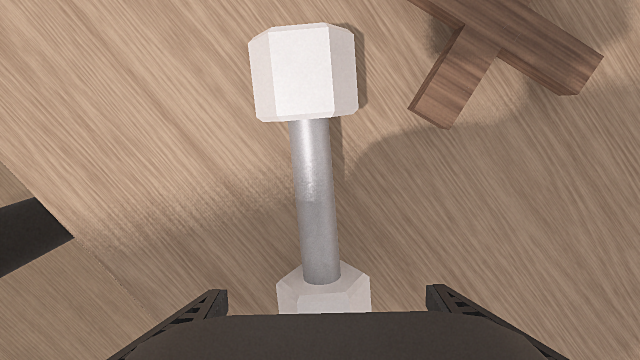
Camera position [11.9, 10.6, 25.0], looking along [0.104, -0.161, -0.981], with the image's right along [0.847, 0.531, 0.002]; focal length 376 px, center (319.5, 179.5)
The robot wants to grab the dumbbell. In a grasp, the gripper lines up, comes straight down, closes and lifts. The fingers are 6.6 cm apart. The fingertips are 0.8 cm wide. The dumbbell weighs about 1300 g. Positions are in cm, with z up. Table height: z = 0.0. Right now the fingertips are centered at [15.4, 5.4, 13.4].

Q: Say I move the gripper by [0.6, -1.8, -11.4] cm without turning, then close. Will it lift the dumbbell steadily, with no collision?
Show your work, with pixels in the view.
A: Open fingertips: [265, 236] and [368, 234]
Their height above the table: 2.0 cm
Way in: clear.
The fingers overlap it by 1.8 cm from their tips.
Width at the pads: 2.4 cm
Once gripped, the pads press on it head-on.
Weight: about 1300 g
Center of mass: [315, 200], 2.5 cm horizontally from the middle of where it's gripped
That's more twist than the pads can resist.
Answer: No.
